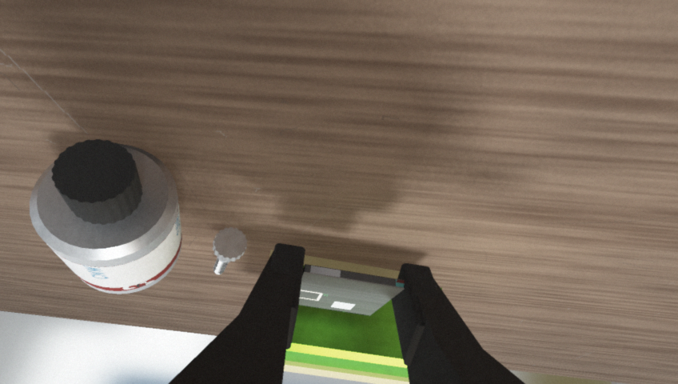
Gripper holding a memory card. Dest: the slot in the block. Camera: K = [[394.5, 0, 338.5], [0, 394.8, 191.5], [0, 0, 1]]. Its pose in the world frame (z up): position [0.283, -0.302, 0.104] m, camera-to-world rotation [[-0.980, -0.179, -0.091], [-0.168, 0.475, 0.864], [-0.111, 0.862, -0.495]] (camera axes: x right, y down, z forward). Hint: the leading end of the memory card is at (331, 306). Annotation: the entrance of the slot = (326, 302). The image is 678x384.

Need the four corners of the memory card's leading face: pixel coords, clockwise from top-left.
(293, 296), (370, 308), (369, 315), (291, 303)
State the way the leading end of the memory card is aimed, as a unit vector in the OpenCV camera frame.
[-0.19, 0.47, 0.86]
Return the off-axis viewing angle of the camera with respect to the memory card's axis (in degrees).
15.7
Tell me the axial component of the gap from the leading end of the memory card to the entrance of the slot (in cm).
0.71
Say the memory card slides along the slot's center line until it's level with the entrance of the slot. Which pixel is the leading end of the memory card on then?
(328, 311)
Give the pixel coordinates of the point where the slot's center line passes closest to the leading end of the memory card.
(329, 296)
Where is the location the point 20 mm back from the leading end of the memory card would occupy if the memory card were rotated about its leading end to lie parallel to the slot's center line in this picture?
(343, 289)
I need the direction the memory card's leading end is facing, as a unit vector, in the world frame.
[0.02, 1.00, 0.00]
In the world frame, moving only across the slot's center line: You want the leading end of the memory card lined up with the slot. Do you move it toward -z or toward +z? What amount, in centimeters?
0.28 cm -z
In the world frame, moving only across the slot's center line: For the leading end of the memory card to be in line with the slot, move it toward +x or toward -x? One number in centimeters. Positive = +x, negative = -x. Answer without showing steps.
+0.11
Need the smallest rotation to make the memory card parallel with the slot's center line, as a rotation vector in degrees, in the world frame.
[0, 0, 1]
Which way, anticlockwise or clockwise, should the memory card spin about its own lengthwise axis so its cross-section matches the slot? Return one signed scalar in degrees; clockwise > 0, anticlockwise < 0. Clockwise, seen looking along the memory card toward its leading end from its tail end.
+0.5
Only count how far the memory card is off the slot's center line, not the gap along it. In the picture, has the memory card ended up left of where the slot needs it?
No
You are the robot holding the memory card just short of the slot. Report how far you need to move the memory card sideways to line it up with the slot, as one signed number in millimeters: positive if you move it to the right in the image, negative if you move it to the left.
-0.7 mm
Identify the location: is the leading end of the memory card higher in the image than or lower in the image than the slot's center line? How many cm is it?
0.29 cm lower
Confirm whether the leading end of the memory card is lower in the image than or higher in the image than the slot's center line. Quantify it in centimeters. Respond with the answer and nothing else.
0.29 cm lower
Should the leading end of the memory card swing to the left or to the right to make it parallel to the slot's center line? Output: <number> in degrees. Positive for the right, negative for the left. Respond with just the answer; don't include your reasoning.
+1.2
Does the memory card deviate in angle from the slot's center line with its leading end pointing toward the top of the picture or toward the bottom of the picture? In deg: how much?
0.3° up
